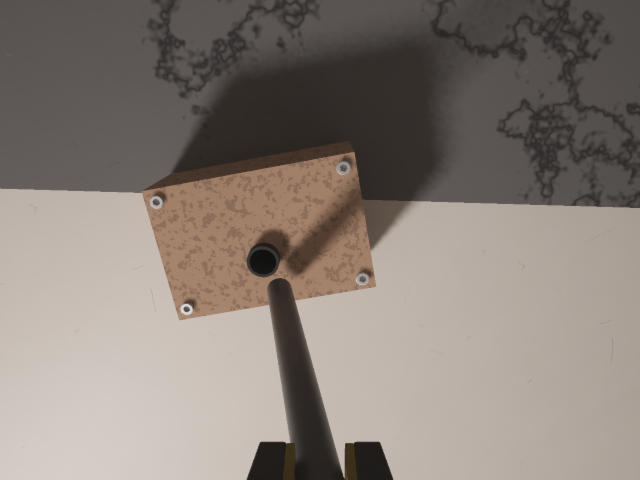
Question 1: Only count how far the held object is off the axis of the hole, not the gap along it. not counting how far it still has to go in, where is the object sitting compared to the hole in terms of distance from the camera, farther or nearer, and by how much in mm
farther, 10 mm
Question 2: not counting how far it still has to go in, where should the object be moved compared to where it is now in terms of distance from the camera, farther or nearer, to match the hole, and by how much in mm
nearer, 10 mm
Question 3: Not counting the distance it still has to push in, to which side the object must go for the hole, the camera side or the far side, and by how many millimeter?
To the camera side, 10 mm.
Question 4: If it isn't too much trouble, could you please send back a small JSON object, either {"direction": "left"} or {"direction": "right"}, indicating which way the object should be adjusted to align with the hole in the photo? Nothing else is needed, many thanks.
{"direction": "left"}
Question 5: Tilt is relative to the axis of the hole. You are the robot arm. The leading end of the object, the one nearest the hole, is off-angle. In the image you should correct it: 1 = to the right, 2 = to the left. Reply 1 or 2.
1
